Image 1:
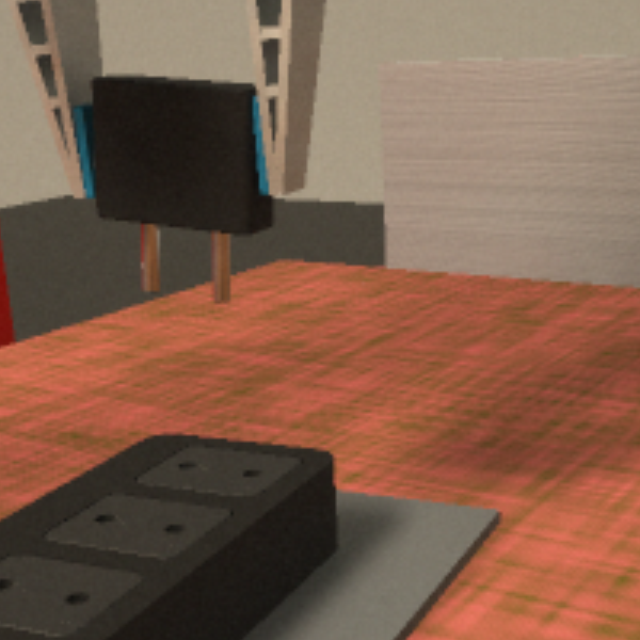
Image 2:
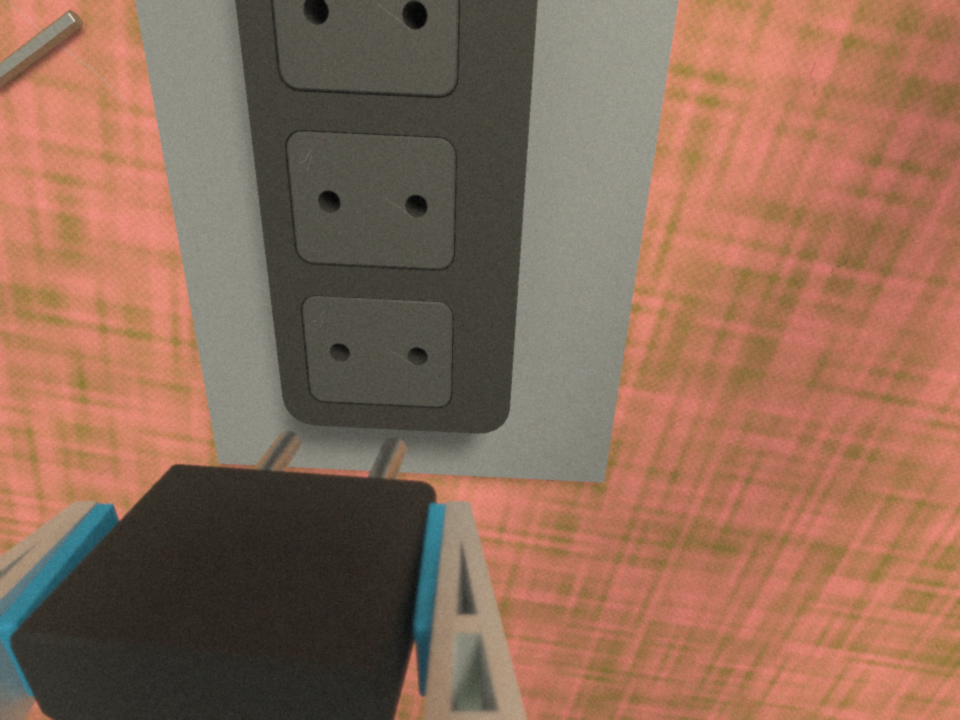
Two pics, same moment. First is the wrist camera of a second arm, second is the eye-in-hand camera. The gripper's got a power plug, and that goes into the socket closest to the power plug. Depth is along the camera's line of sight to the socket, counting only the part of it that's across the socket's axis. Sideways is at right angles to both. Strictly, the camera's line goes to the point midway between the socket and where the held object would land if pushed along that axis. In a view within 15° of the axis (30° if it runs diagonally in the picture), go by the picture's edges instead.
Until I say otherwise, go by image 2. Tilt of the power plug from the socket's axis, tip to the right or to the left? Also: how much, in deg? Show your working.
Tip at (342, 443)
30 mm back along its center line: (271, 567)
If it were straight, that would be at (291, 569)
The difference has a component of 18.7 px to the left
At about 7.64 px/mm, that's 18.7 / 7.64 = 2.4 mm
Its back end leans asin(2.4 / 30) = 5° that way, so its tip points to the right
So: 5 degrees right

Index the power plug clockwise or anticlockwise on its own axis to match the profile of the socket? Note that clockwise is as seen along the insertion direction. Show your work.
Across its tip, its midline runs from (279, 438) to (407, 447)
Matched to the socket, that would run from (279, 436) to (407, 449)
So it's rolled about 2° anticlockwise
So: Clockwise

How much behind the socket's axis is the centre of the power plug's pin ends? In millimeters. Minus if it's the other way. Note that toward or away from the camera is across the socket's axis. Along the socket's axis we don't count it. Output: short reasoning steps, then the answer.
Image 2: tip at (342, 443), socket at (378, 354)
Image 1: tip at (186, 296), socket at (219, 469)
Let g be the gap along the axis, d the offset away from image 2's camera, and s the offset to the right in image 2
s ≈ 0.1 mm
In image 2 it looks 16.8 mm out along the axis: 0.47 g + 0.88 d = 16.8
In image 1 it looks 41.9 mm out along the axis: 0.94 g + 0.21 d + 0.28 s = 41.9
Solving: g = 45.7 mm, d = -5.3 mm
So: -5.3
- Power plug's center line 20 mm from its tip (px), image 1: (184, 212)
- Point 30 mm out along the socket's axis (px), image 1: (209, 355)
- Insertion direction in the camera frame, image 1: [0.04, 0.94, 0.33]
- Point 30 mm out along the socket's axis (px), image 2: (352, 419)
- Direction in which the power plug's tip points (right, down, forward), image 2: [0.11, -0.44, 0.89]
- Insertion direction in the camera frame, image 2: [0.02, -0.45, 0.89]
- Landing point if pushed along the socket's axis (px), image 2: (386, 336)
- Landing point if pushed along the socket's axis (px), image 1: (202, 475)

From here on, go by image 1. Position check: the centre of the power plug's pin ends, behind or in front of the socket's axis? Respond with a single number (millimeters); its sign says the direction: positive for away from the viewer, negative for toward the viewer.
-3.1

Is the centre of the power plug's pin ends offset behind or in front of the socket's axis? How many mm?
3.1 mm in front
